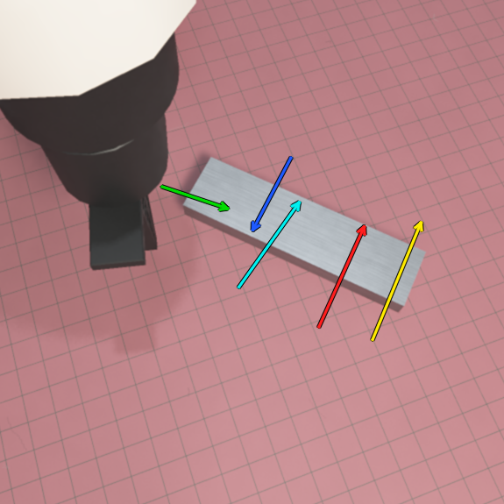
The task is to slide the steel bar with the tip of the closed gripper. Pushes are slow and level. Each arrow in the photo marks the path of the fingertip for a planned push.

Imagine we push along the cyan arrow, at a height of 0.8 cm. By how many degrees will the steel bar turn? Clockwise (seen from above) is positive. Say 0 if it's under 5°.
29
